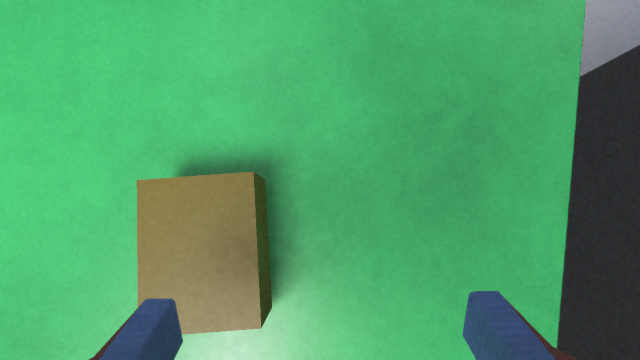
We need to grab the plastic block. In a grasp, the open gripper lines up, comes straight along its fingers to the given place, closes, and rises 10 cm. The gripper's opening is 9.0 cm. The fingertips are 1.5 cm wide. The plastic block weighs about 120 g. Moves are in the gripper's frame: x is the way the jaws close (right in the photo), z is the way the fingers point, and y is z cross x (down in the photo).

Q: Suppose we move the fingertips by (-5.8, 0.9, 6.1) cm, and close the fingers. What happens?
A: It's held firmly, and lifts cleanly.

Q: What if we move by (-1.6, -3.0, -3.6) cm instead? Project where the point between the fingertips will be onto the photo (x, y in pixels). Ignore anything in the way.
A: (230, 332)

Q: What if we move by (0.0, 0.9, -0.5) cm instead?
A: (323, 351)

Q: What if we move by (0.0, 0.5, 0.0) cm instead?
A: (322, 330)
